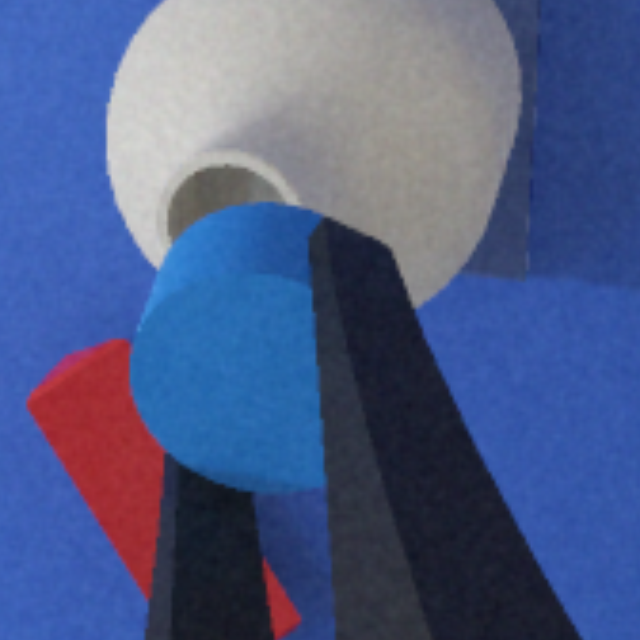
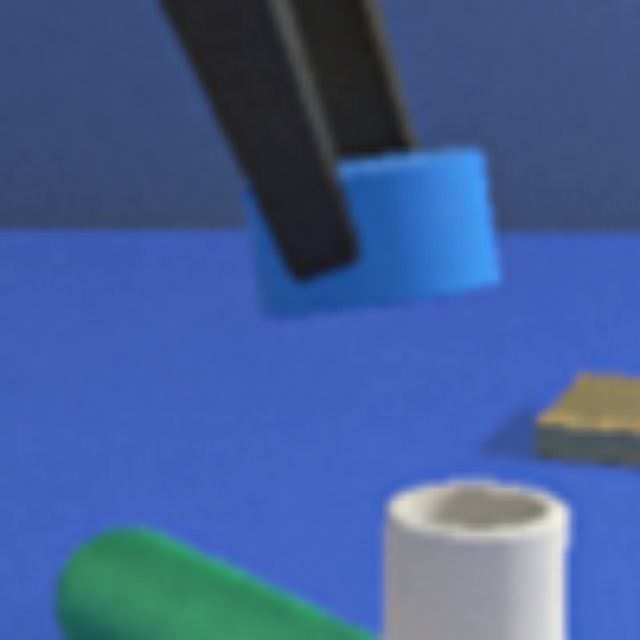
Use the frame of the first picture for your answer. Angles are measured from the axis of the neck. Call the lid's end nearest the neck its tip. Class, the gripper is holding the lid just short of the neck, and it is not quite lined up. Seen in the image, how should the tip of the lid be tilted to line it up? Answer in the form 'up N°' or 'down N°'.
down 12°

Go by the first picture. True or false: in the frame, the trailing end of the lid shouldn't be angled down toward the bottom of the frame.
True

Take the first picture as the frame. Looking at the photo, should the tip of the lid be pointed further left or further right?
It should be pointed further right.

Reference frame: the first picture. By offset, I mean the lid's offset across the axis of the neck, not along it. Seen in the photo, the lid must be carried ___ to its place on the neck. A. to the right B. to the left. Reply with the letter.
B
